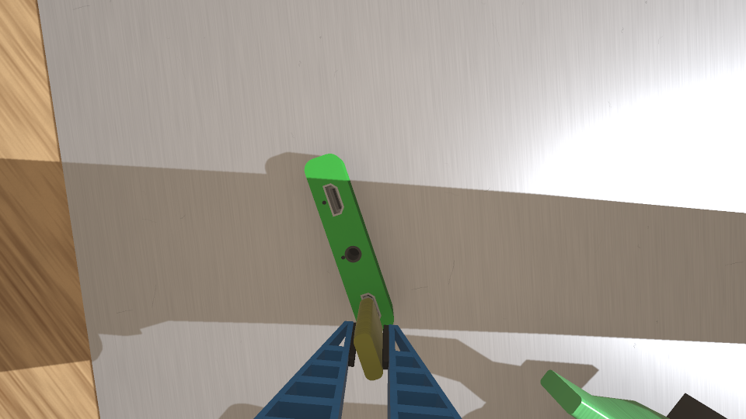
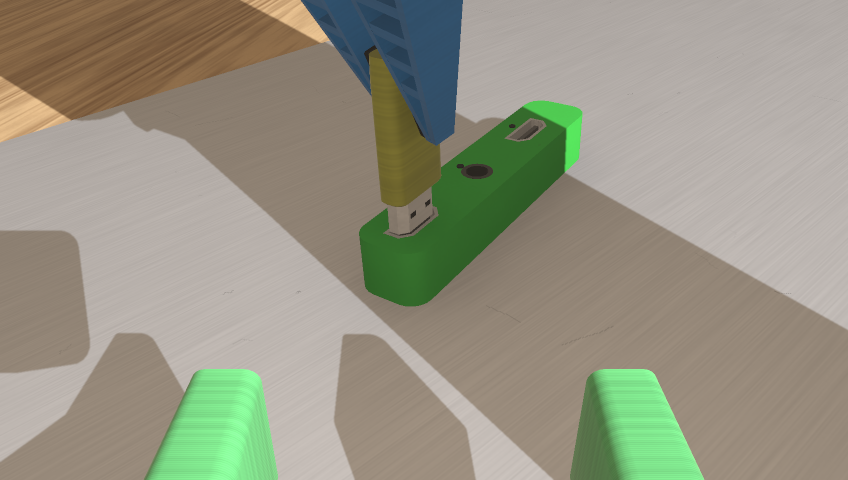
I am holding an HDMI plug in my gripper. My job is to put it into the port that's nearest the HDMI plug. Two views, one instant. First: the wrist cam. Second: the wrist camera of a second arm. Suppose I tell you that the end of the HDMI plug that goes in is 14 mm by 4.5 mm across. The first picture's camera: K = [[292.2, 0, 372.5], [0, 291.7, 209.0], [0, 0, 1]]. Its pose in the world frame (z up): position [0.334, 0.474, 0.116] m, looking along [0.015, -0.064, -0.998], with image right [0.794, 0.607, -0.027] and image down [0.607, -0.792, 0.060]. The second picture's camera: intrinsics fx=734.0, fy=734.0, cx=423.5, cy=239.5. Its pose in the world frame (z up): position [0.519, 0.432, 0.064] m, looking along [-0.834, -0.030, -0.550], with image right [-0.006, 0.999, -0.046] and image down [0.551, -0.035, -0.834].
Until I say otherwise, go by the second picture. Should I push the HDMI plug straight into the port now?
Yes. It's lined up and straight, so slide it straight in.
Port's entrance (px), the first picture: (371, 308)
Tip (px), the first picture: (371, 308)
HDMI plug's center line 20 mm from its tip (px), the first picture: (370, 326)
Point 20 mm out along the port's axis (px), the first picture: (370, 325)
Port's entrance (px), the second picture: (414, 221)
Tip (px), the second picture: (413, 221)
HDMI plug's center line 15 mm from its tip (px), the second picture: (410, 166)
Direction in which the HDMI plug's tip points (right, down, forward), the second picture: [0.05, 0.83, 0.55]
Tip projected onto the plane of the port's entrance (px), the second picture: (414, 221)
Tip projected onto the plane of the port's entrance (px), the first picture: (371, 308)
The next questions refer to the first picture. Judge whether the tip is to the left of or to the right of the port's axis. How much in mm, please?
0 mm
